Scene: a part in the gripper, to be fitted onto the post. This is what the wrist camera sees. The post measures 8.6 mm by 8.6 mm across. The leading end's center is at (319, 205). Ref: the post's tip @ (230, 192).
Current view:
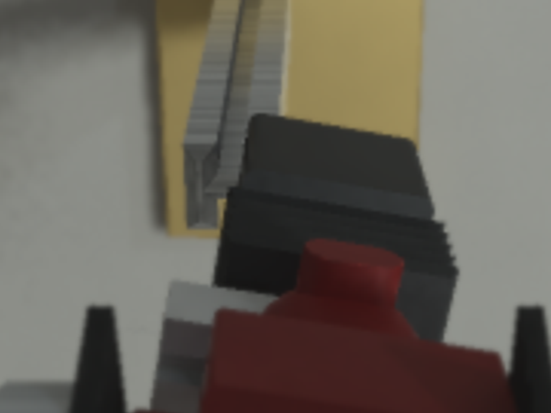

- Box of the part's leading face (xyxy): [223, 109, 418, 295]
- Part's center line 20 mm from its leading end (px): (325, 286)
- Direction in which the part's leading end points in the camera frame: [-0.02, -0.37, 0.93]
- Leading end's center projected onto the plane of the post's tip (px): (319, 187)
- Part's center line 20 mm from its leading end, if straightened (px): (318, 312)
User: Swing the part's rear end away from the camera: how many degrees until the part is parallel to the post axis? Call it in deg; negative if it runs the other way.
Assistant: 6
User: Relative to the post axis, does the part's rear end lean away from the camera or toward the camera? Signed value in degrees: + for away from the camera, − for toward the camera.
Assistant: -6
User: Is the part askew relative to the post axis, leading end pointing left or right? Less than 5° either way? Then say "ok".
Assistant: ok
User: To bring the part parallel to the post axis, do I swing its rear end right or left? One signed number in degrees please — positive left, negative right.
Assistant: 1
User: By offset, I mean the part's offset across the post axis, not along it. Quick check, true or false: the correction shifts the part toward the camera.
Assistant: False
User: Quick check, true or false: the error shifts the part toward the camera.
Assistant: True
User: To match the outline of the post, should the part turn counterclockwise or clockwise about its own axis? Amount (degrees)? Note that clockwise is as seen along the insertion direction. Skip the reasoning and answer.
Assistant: 10° counterclockwise
